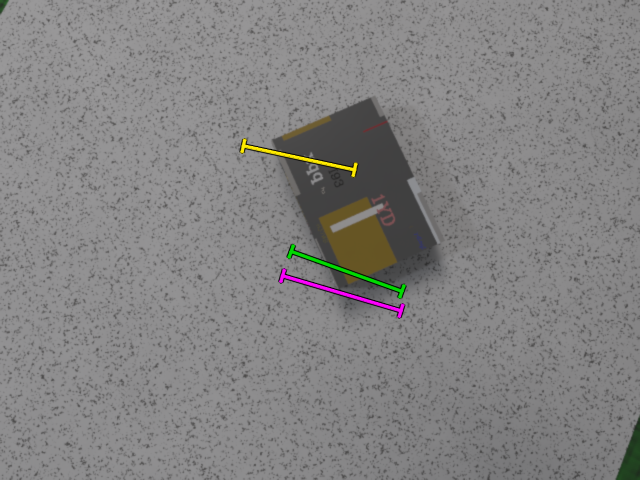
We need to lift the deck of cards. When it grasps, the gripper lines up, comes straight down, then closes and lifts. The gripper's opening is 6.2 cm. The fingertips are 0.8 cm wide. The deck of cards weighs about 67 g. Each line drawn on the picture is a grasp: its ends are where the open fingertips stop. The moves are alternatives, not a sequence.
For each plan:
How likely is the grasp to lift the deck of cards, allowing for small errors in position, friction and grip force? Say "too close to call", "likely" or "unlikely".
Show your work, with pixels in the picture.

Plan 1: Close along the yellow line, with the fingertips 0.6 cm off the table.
Open fingertips: (243, 145) and (354, 169)
Way in: a finger hits the deck of cards at (354, 171).
Answer: unlikely

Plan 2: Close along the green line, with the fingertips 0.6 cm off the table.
Open fingertips: (291, 251) and (401, 291)
Way in: clear.
The fingers overlap it by 1.1 cm from their tips.
They meet a corner or a slope.
That's too steep for friction to hold.
Answer: unlikely
